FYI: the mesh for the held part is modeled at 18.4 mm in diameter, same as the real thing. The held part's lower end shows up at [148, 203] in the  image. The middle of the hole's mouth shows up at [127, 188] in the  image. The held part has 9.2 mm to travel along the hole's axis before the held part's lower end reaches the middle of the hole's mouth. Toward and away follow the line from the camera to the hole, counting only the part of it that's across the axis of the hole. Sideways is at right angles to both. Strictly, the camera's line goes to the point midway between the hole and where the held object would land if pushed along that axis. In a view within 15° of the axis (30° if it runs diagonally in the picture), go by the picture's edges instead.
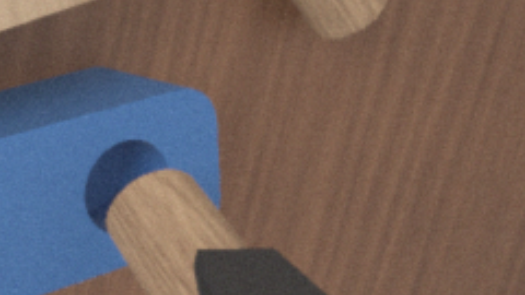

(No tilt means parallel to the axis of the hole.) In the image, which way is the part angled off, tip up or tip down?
Tip up
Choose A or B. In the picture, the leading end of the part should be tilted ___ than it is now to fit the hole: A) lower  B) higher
A
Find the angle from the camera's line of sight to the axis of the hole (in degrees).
37°
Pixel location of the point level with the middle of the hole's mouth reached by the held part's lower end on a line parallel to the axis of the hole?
[121, 190]
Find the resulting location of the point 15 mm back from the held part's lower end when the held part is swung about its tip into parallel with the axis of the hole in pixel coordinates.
[199, 227]
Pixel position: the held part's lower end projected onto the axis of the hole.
[155, 200]
